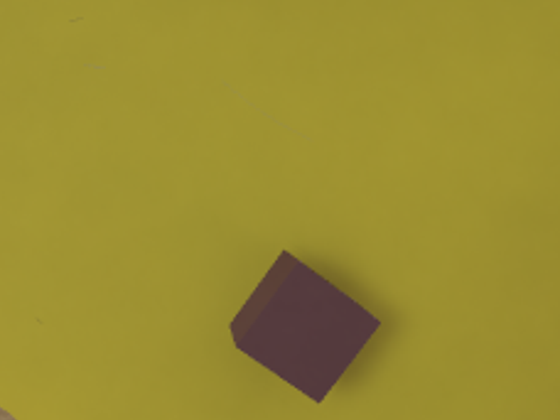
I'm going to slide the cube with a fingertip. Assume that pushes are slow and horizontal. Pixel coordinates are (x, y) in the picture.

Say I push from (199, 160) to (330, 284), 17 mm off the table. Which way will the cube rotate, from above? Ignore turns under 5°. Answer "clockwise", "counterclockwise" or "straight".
clockwise
